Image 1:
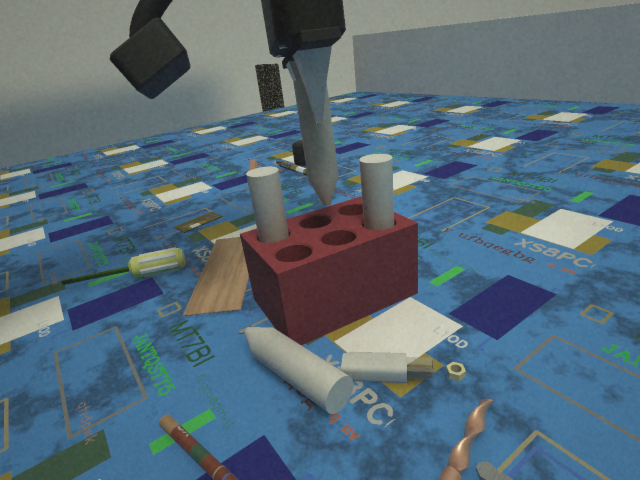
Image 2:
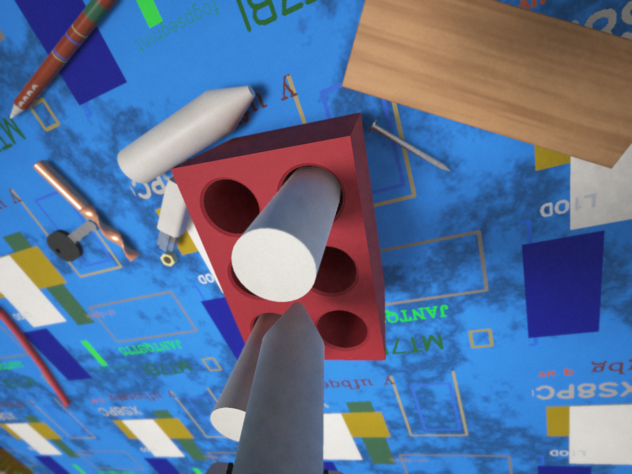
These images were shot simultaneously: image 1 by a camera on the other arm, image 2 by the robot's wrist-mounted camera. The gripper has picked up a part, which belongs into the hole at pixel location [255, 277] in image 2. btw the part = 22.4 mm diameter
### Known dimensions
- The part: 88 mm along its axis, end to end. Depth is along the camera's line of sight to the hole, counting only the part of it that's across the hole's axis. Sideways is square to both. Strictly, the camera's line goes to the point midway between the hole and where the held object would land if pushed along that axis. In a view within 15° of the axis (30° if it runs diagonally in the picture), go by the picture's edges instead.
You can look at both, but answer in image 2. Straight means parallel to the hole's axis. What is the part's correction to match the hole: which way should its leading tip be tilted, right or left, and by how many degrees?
Right, 8 degrees
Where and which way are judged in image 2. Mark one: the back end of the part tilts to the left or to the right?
right
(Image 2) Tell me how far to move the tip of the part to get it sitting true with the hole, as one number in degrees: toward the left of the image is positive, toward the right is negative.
-8°
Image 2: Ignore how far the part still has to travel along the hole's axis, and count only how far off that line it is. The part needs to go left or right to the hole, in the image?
Left
